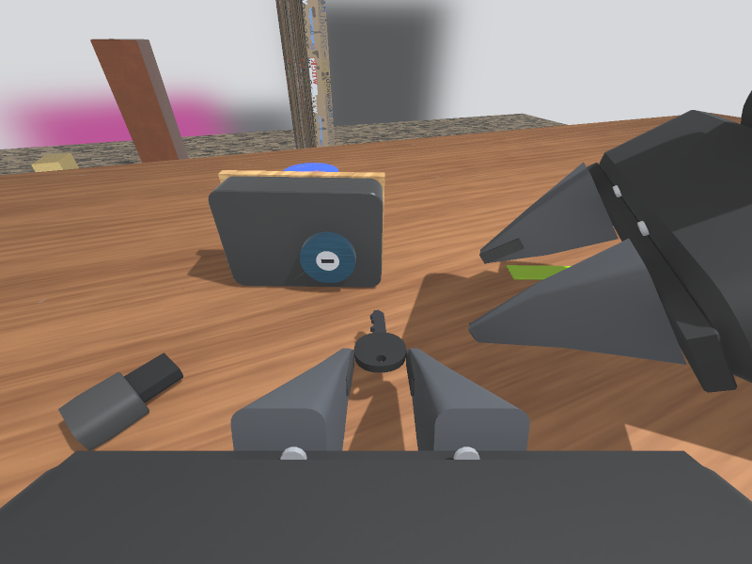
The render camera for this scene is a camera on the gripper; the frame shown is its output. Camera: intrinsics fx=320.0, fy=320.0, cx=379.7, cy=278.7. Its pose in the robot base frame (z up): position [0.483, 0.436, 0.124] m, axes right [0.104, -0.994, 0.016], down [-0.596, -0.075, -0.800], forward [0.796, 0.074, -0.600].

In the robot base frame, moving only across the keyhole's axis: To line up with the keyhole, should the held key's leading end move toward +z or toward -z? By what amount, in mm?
+z, 8 mm
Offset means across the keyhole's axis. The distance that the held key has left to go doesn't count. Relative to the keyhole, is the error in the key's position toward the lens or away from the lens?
Away from the lens
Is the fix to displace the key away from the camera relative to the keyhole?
No
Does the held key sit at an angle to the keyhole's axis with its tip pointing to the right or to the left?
left
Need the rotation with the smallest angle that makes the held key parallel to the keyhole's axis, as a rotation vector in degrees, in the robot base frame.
[1, -10, -3]
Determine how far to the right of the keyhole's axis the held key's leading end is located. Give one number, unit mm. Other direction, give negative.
28
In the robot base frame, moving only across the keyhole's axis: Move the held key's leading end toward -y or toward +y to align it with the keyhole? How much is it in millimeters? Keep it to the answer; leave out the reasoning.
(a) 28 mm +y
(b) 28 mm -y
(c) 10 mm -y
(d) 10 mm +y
a
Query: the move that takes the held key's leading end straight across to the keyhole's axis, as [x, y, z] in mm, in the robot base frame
[-2.9, 27.5, 7.6]
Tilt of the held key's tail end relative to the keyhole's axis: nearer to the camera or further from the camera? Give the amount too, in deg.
nearer, 10°
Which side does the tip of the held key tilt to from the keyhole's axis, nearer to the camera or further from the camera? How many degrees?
further, 10°
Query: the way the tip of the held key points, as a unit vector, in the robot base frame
[0.97, 0.16, -0.17]
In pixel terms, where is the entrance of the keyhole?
(327, 261)
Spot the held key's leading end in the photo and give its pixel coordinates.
(376, 312)
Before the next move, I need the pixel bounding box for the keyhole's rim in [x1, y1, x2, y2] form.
[321, 259, 334, 263]
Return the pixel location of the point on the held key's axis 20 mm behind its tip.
(378, 337)
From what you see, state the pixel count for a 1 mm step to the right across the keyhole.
1.8
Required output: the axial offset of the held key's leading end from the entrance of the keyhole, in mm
33 mm
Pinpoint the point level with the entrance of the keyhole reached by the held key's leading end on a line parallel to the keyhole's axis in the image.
(377, 272)
